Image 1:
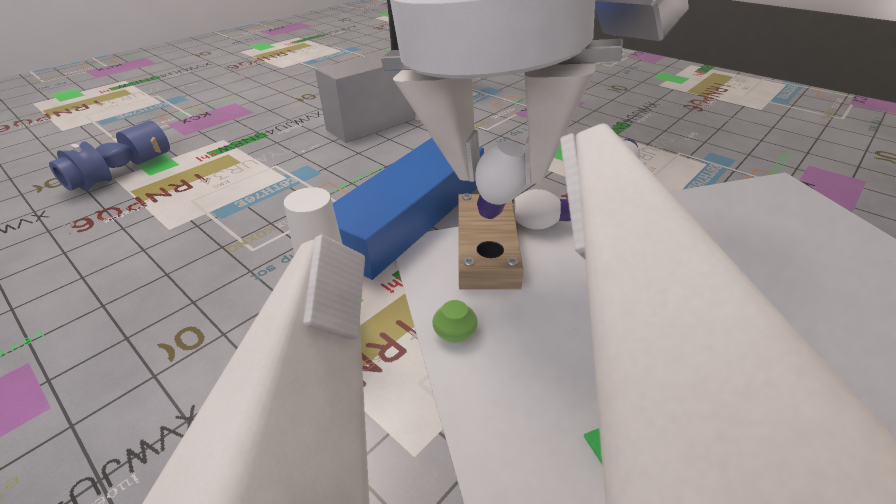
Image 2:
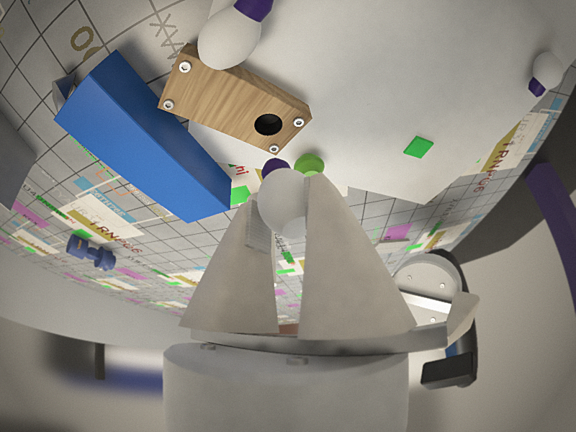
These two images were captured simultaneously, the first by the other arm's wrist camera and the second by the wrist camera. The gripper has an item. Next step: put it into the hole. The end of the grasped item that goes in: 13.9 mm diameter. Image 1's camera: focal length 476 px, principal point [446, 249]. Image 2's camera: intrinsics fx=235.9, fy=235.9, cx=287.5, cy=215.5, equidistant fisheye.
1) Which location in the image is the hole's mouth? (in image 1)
[490, 249]
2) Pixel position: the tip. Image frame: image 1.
[487, 213]
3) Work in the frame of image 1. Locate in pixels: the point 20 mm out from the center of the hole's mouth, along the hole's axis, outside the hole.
[491, 219]
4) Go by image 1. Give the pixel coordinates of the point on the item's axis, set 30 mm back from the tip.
[505, 164]
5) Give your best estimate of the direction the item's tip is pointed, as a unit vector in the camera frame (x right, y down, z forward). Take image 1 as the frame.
[-0.22, 0.72, 0.66]
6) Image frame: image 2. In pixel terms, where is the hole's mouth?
[268, 125]
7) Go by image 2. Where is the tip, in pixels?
[273, 165]
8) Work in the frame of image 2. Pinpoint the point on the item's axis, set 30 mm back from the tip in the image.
[292, 211]
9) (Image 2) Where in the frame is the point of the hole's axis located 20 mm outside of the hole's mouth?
[270, 149]
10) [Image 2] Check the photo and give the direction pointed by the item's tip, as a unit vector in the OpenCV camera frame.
[-0.28, -0.74, 0.61]
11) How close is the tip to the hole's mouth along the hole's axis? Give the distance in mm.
27 mm
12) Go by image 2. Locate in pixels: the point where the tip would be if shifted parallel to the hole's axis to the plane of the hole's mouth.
[270, 131]
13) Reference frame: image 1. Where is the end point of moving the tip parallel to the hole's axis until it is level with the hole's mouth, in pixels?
[485, 253]
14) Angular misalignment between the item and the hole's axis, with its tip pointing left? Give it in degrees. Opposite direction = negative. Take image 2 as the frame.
+11.1
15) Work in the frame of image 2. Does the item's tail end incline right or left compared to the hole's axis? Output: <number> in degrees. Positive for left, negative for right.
-11.1
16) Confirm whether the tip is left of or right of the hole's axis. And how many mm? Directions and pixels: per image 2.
right, 1 mm
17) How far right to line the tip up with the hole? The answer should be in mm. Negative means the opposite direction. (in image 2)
-1
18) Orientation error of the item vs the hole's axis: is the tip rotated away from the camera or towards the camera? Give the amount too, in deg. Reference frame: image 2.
away, 8.8°
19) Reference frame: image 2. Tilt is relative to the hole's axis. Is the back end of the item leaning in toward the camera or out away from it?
toward
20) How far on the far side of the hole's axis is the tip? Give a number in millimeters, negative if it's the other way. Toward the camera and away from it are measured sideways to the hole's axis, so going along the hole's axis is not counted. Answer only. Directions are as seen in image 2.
+4
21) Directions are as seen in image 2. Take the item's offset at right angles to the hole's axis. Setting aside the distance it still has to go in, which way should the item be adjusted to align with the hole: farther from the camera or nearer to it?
Nearer
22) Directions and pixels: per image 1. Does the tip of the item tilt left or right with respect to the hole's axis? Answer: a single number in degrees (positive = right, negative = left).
-13.9
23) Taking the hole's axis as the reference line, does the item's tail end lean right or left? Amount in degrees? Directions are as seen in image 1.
right, 13.9°
